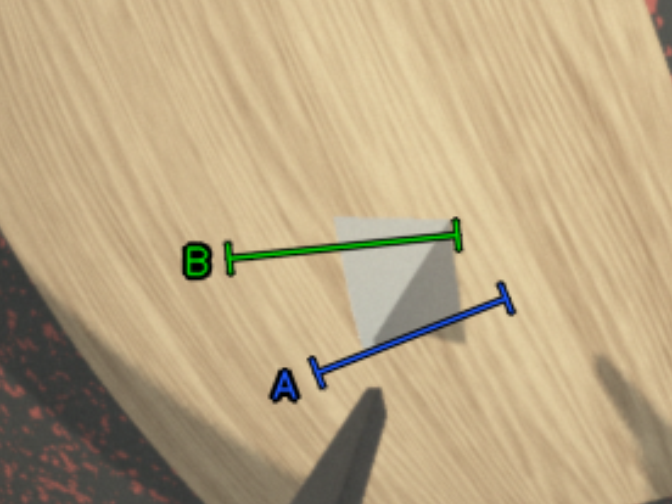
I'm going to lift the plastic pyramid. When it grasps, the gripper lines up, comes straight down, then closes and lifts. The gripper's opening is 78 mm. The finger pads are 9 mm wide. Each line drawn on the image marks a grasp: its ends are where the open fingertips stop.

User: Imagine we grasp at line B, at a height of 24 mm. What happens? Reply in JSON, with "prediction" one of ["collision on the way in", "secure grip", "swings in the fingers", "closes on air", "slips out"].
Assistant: {"prediction": "closes on air"}
